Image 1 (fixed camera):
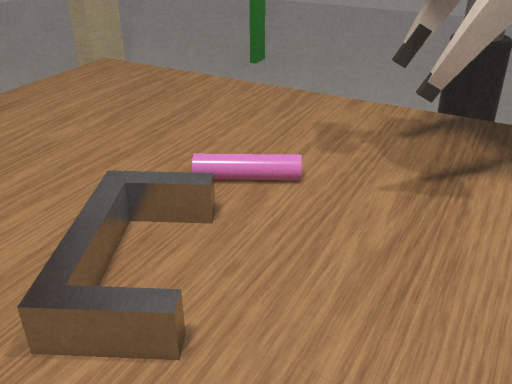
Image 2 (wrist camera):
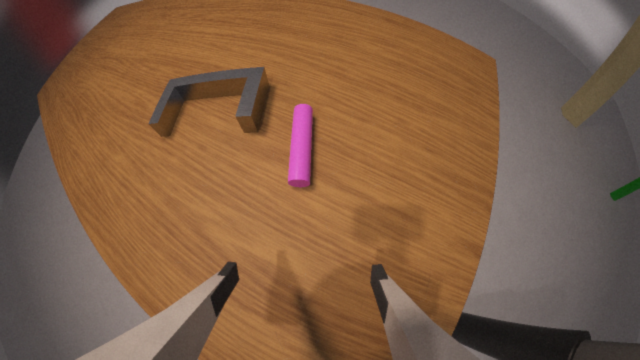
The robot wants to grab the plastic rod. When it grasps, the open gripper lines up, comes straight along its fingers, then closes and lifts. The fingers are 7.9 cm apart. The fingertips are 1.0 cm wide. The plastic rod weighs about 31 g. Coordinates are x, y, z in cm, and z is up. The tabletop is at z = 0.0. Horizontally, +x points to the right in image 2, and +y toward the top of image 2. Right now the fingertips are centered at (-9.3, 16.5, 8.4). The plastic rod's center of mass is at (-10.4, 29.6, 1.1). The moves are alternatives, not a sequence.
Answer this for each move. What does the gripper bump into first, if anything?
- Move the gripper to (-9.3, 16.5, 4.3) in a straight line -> Nothing
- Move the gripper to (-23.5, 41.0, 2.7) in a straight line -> The U-shaped steel block
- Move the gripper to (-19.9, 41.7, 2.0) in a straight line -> The U-shaped steel block
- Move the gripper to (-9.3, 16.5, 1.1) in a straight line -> Nothing
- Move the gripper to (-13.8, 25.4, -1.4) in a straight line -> The table
